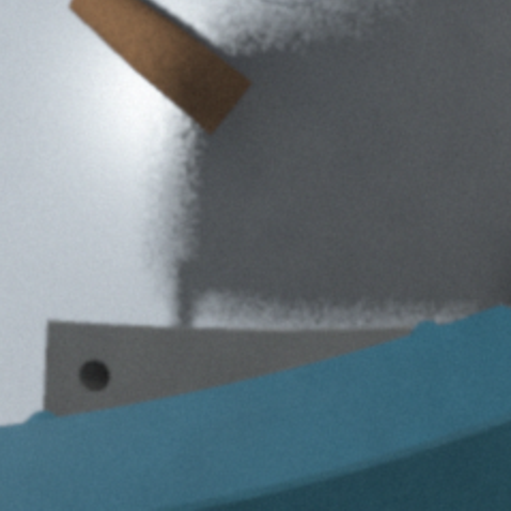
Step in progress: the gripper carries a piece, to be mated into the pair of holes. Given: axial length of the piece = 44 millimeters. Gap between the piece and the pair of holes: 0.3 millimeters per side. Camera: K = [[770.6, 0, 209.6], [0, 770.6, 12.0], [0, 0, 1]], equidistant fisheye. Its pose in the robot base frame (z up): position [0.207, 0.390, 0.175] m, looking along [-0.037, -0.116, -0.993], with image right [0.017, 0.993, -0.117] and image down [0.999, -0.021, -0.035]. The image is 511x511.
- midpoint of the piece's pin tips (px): [235, 388]
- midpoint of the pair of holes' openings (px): [258, 383]
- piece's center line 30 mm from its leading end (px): [244, 475]
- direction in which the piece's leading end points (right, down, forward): [0.01, 0.24, 0.97]
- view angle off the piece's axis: 14°
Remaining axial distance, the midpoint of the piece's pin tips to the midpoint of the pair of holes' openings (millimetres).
Unclear from nearly end-on: roughly 10 to 21 mm. A look from the side would help.
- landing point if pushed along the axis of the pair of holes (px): [251, 380]
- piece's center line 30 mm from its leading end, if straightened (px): [180, 414]
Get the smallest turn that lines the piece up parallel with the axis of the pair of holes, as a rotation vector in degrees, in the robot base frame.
[9, -9, 3]
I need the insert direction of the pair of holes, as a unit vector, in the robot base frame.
[0.37, 0.06, -0.93]
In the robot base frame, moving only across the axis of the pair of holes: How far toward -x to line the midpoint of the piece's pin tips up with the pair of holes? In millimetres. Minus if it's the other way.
0
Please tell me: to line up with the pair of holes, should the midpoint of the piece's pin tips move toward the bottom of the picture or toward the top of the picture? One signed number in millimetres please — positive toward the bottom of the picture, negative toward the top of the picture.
0
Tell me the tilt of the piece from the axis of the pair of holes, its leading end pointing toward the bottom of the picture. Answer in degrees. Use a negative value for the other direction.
-10
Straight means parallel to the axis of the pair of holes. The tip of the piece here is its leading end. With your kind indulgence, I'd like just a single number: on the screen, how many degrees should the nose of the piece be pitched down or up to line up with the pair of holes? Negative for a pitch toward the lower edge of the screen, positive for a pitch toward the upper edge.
-10°
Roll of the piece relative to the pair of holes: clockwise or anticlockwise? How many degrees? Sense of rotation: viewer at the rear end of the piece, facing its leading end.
anticlockwise, 14°
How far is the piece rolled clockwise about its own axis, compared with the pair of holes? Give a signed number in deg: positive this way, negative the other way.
-14
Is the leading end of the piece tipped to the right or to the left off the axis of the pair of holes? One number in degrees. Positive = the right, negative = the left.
-9
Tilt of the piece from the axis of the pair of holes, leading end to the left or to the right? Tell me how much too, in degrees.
left, 9°
